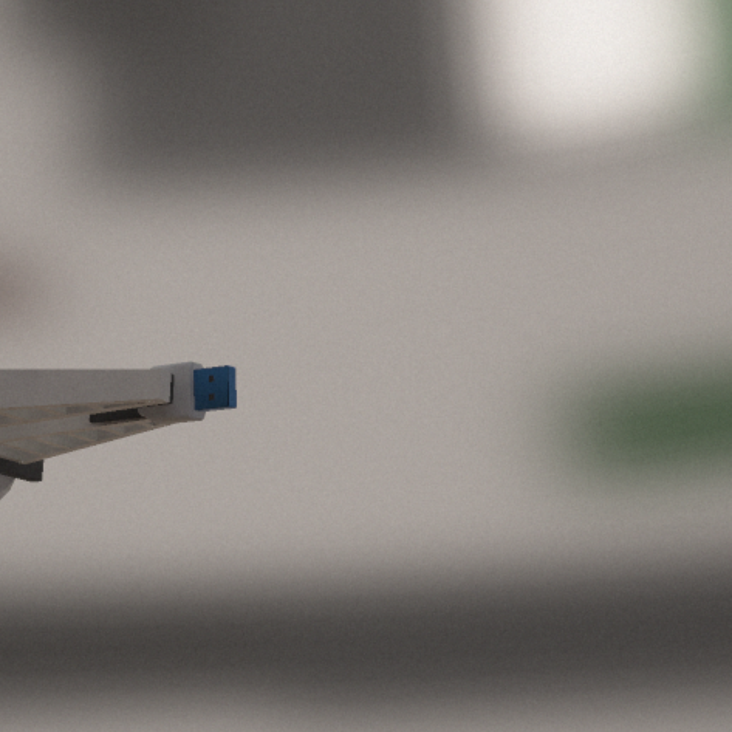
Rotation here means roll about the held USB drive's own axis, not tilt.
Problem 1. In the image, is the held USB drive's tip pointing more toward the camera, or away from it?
Toward
